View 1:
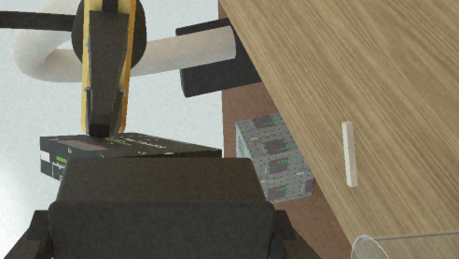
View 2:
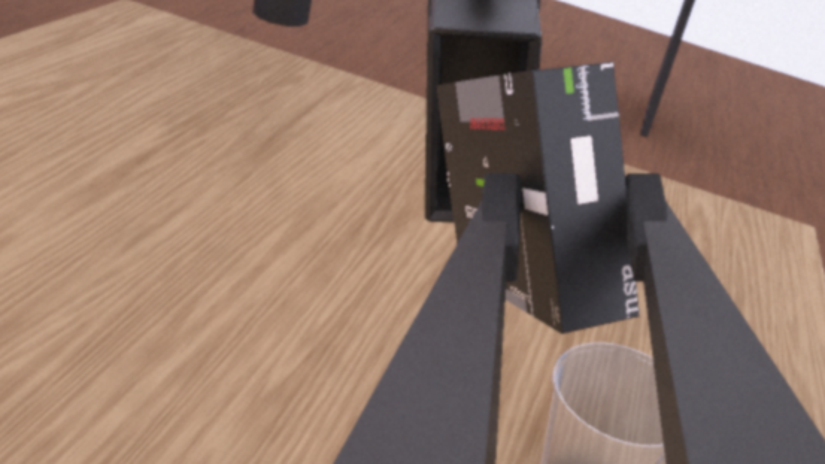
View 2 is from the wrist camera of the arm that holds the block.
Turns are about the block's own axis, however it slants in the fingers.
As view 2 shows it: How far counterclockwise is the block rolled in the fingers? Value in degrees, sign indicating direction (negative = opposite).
7

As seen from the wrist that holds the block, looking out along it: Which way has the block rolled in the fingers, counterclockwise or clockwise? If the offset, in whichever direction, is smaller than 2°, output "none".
counterclockwise

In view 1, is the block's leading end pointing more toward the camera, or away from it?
toward
